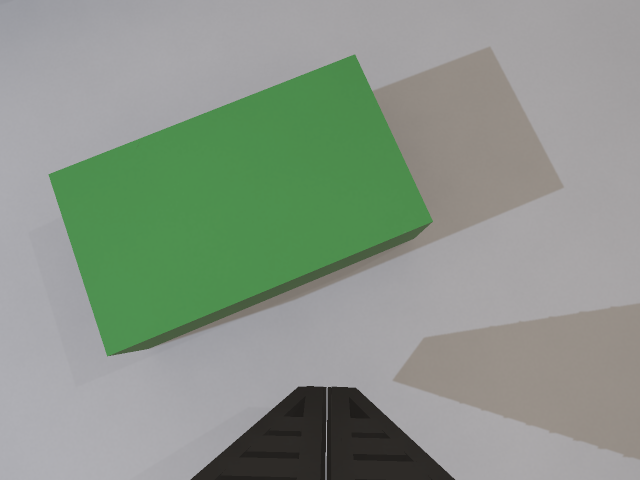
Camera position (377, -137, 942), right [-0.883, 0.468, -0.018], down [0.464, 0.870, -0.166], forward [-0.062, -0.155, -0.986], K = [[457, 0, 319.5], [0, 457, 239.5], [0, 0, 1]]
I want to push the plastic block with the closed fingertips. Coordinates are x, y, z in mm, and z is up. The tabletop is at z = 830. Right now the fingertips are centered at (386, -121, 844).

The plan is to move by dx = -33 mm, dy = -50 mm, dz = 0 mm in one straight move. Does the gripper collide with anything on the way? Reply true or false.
true
